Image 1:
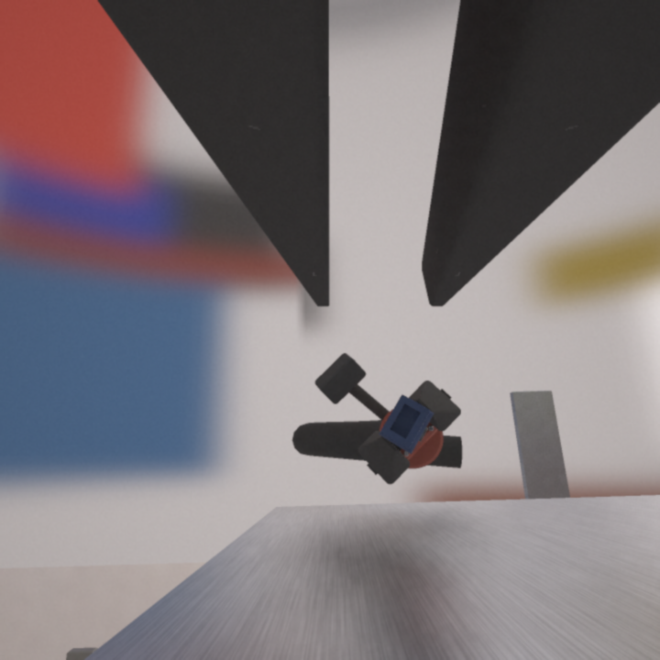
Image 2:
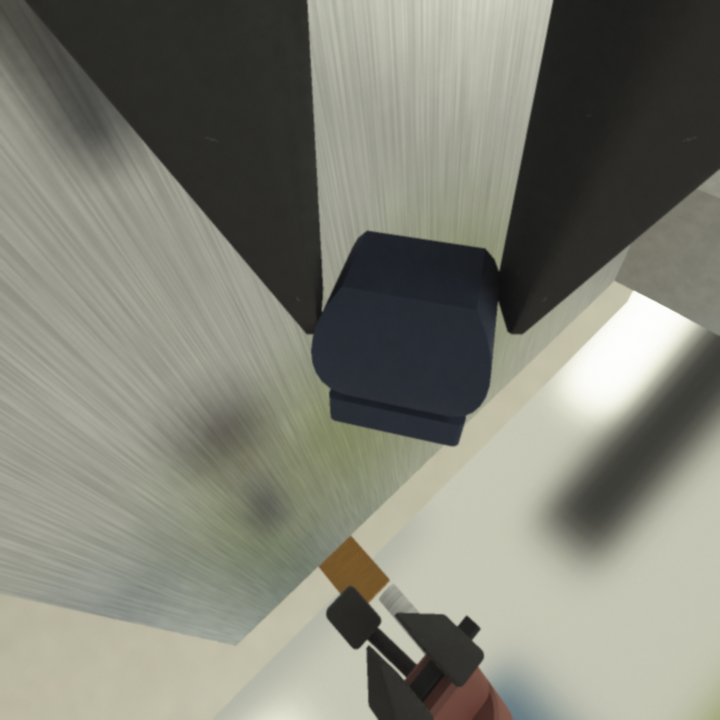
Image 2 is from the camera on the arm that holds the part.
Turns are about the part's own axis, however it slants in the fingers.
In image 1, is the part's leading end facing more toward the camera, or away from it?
Toward
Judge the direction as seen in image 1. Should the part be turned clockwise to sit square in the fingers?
Yes
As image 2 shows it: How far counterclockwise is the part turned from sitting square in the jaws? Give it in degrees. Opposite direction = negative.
-14
